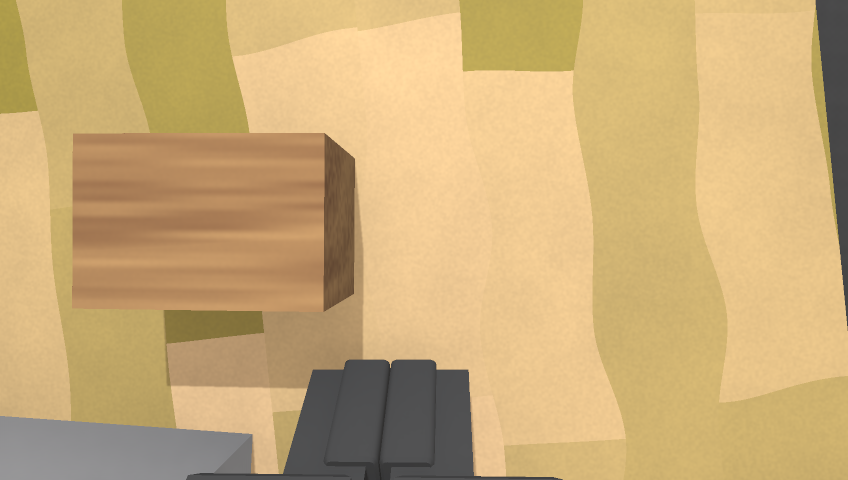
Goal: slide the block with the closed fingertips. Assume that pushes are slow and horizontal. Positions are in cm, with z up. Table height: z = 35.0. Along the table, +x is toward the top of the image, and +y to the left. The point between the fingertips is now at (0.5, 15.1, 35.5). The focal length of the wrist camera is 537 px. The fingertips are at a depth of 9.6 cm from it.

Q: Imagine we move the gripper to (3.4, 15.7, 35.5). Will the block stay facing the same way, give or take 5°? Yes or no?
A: No
